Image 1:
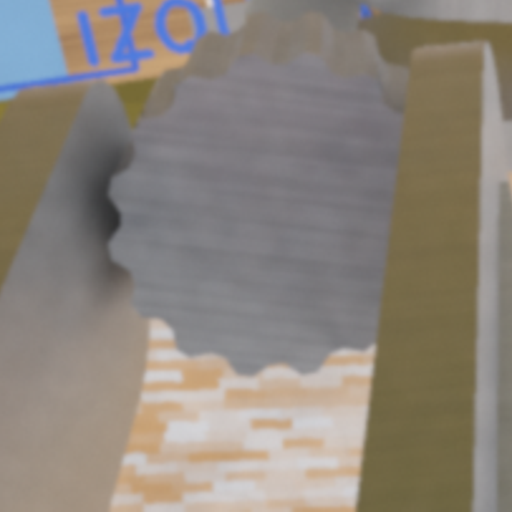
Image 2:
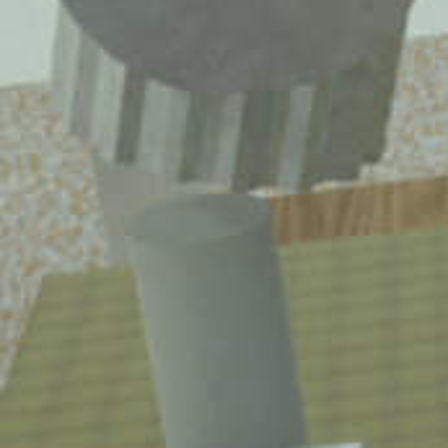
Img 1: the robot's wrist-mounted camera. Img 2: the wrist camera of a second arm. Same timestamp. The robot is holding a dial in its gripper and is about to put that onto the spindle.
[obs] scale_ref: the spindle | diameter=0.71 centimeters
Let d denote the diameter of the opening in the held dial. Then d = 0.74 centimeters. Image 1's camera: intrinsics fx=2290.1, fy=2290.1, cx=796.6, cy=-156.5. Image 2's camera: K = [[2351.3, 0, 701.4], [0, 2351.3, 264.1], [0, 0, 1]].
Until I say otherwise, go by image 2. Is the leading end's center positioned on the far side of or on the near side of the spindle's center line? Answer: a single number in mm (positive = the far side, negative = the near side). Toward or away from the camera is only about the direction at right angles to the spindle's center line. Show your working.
Image 2: leading end at [219, 121], spindle at [198, 218]
Image 1: leading end at [286, 154], spindle at [275, 140]
Let g be the gap along the axis, d the offset away from image 2's camera, and s the offset to the right in image 2
s ≈ 1.8 mm
In image 2 it looks 4.5 mm out along the axis: 0.94 g + 0.33 d = 4.5
In image 1 it looks 0.7 mm across the axis (right is positive): -0.94 d - 0.34 s = 0.7
Solving: g = 5.3 mm, d = -1.4 mm
Final answer: -1.4
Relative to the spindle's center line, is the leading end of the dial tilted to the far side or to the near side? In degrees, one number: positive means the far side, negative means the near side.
7
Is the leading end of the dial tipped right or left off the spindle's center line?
left
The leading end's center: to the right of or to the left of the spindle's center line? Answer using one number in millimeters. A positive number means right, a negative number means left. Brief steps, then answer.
Leading end at [219, 121], spindle at [198, 218]
Gap along the axis ≈ 5.2 mm
Pushed straight on, it lands at [236, 221]
Its miss has a component of 36.3 px right
Scale that way ≈ 20.71 px/mm
Offset = 36.3 / 20.71 = 1.8 mm
Final answer: 1.8
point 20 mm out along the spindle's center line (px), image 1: [234, 333]
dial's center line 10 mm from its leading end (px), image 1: [281, 193]
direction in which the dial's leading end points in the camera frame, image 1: [-0.19, -0.06, 0.98]
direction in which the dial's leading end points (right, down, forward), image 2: [-0.22, 0.89, 0.40]
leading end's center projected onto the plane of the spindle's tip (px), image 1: [294, 110]
